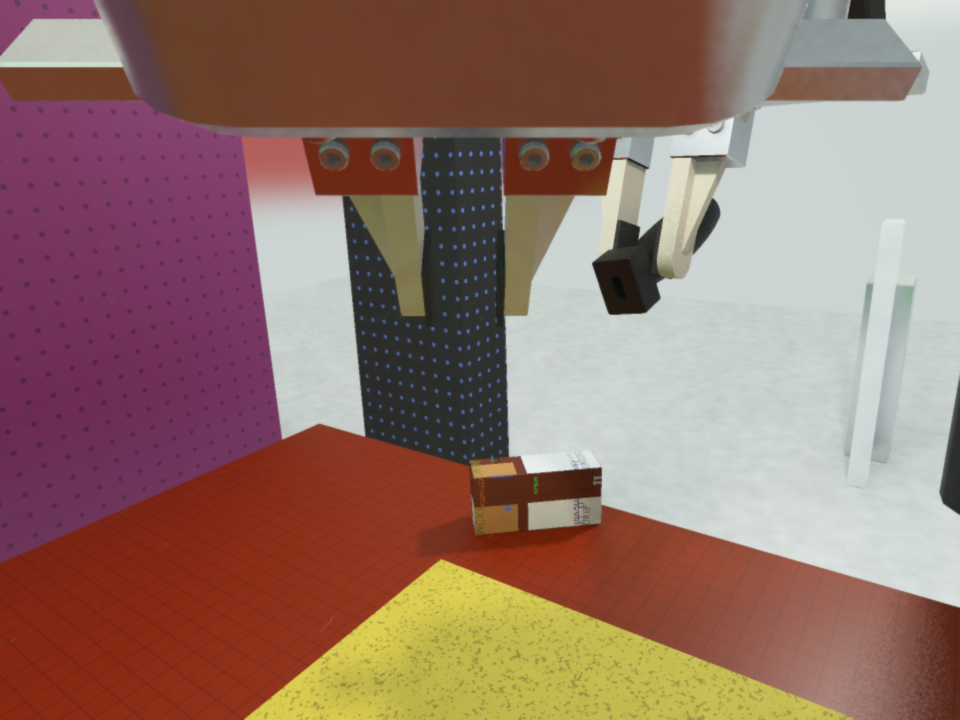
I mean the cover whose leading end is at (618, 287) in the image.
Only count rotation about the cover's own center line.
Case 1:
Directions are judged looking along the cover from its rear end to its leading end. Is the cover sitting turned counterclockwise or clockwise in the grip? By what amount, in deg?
clockwise, 11°
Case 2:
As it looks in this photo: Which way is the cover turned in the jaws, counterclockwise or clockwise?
counterclockwise
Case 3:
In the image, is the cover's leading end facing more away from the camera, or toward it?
toward
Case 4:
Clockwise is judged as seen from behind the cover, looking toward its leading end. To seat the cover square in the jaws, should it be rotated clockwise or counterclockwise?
counterclockwise
